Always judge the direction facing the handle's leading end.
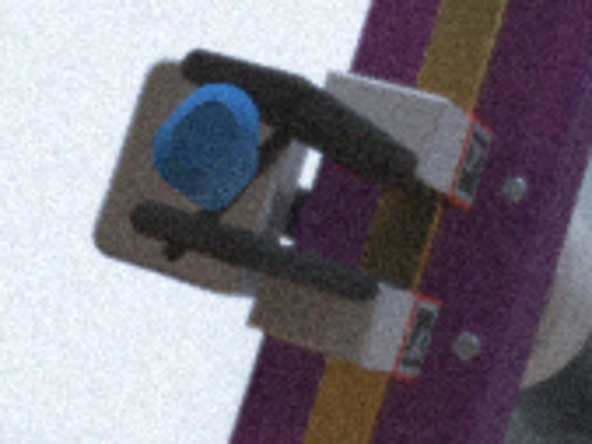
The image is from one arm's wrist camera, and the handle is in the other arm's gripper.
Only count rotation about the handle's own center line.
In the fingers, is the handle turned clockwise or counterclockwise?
Clockwise

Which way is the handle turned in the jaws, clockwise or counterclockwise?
Clockwise
